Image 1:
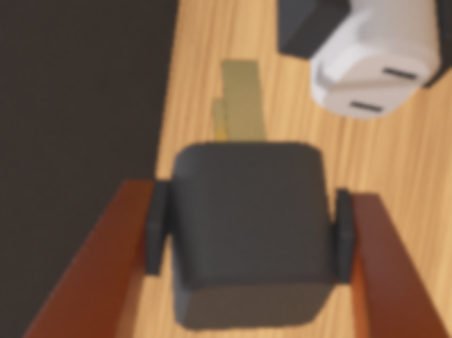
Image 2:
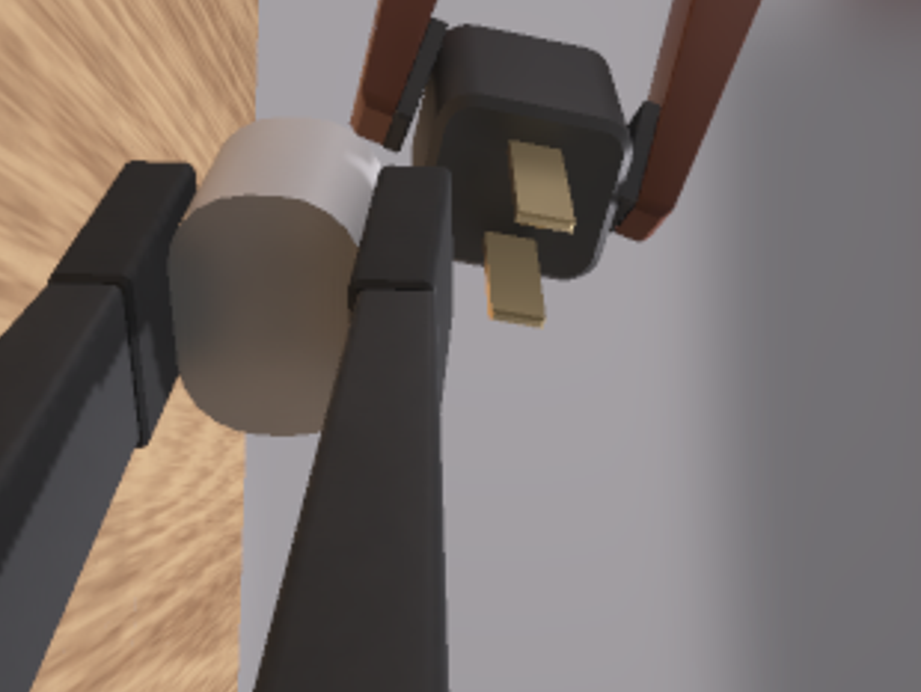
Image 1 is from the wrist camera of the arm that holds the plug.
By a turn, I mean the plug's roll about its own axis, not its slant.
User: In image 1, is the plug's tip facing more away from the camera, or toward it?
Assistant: away

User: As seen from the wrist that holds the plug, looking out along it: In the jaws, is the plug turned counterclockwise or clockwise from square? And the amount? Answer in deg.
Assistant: clockwise, 7°
